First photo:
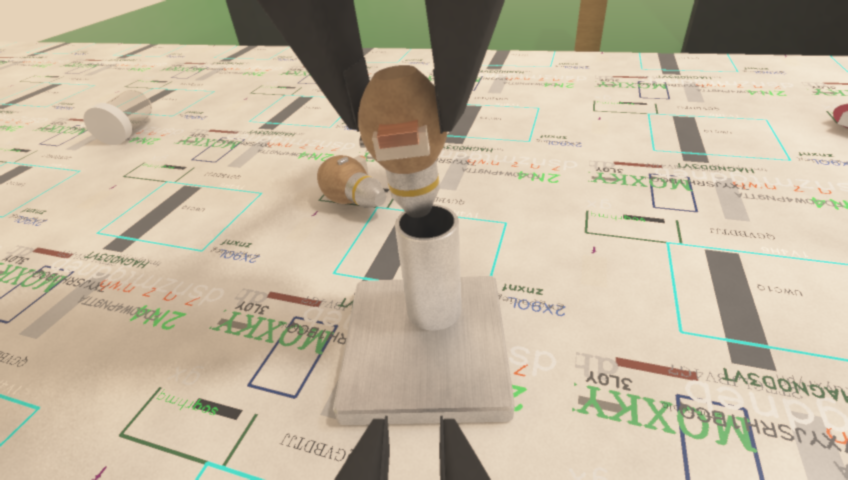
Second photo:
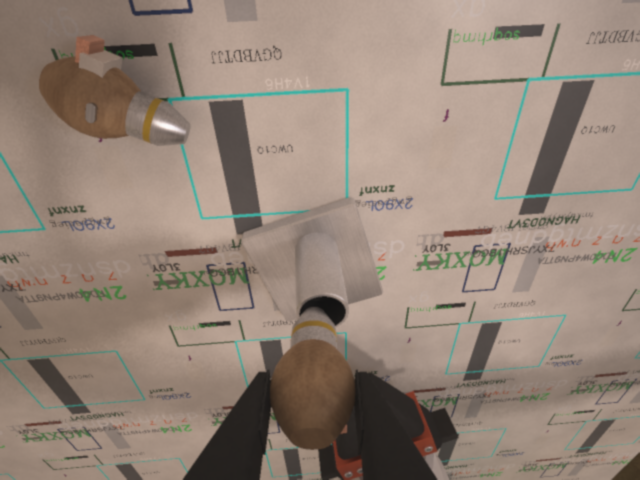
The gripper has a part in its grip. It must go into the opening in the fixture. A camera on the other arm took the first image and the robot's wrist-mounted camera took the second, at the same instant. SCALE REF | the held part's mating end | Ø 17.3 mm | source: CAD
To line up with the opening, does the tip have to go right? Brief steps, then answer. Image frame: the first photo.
Tip at (418, 210), opening at (426, 221)
Gap along the axis ≈ 2.3 mm
Pushed straight in, it lands at (419, 216)
Its miss has a component of 7.0 px left
Scale that way ≈ 2.82 px/mm
Offset = 7.0 / 2.82 = 2.5 mm
Final answer: yes
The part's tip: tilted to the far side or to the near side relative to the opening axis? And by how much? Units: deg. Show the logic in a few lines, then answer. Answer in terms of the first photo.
If it were straight, the part would be seen about 55° from end-on
It's seen about 57° from end-on
Its tail end leans 57 - 55 = 2° to the far side, so its tip points to the near side
Final answer: 2° to the near side
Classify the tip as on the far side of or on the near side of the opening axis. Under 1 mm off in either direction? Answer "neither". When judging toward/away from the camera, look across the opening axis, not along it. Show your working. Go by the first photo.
The first photo: tip at (418, 210), opening at (426, 221)
The second photo: tip at (314, 314), opening at (322, 313)
Let g be the gap along the axis, d the offset away from the first photo's camera, and s the offset to the right in the first photo
s ≈ -2.5 mm
In the first photo it looks 3.9 mm out along the axis: 0.81 g + 0.59 d + 0.01 s = 3.9
In the second photo it looks 0.0 mm out along the axis: 0.73 g - 0.65 d - 0.22 s = 0.0
Solving: g = 2.3 mm, d = 3.5 mm
Final answer: far side
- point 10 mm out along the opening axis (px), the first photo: (424, 197)
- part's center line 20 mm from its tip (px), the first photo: (410, 160)
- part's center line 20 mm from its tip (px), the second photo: (313, 355)
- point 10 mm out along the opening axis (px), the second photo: (324, 332)
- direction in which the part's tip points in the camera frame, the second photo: [0.00, -0.56, 0.83]
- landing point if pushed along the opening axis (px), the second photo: (313, 310)
